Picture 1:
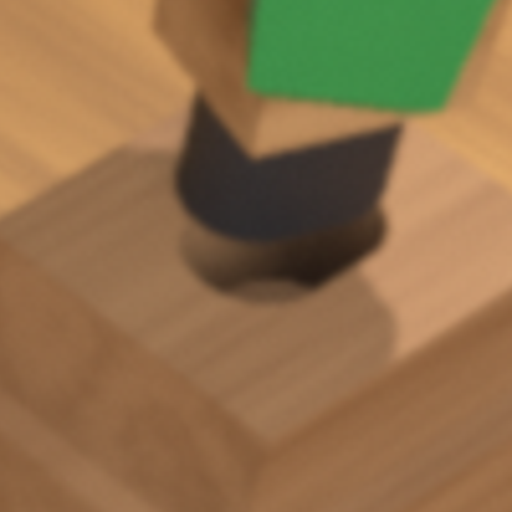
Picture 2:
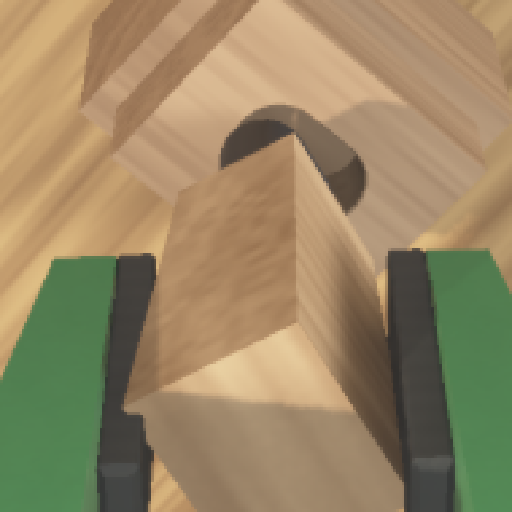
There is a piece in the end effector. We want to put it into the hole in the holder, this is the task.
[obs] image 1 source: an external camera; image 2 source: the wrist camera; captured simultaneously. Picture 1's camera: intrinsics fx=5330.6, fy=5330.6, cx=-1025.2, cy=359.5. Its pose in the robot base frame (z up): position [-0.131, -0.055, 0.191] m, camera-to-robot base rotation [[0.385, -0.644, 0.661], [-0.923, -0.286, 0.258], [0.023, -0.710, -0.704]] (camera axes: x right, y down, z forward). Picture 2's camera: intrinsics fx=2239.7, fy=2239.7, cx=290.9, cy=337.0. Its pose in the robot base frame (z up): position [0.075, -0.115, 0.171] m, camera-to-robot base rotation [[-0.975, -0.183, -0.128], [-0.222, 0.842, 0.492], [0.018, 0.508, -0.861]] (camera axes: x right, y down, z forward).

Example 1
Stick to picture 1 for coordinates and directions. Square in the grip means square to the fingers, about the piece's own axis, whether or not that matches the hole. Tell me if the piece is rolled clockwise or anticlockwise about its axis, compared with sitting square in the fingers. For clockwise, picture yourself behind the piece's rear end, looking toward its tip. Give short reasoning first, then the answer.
Across its tip, its midline runs from (186, 213) to (369, 169)
Square in the fingers, that would run from (173, 178) to (384, 204)
So it's rolled about 29° anticlockwise
Answer: Anticlockwise
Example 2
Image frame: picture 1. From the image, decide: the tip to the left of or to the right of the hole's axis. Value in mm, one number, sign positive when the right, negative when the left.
-0.7
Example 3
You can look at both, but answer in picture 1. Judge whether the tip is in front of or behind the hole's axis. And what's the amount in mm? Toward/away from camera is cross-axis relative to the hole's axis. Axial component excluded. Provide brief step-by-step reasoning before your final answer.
Picture 1: tip at (278, 191), hole at (284, 233)
Picture 2: tip at (277, 177), hole at (299, 164)
Let g be the gap along the axis, d the offset away from picture 1's camera, and s the offset to the right in picture 1
s ≈ -0.7 mm
In picture 1 it looks 1.8 mm out along the axis: 0.75 g + 0.66 d = 1.8
In picture 2 it looks -1.6 mm across the axis (right is positive): -0.98 d + 0.22 s = -1.6
Solving: g = 1.1 mm, d = 1.5 mm
Answer: Behind, 1.5 mm
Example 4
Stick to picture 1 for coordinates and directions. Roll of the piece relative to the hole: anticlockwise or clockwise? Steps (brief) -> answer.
Across its tip, its midline runs from (186, 213) to (369, 169)
Matched to the hole, that would run from (207, 233) to (348, 150)
So it's rolled about 19° clockwise
Answer: Clockwise
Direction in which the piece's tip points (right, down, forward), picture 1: [-0.02, 0.73, 0.69]
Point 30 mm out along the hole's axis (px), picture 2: (309, 382)
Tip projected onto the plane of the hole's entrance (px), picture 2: (277, 170)
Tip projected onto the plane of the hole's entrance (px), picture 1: (273, 208)
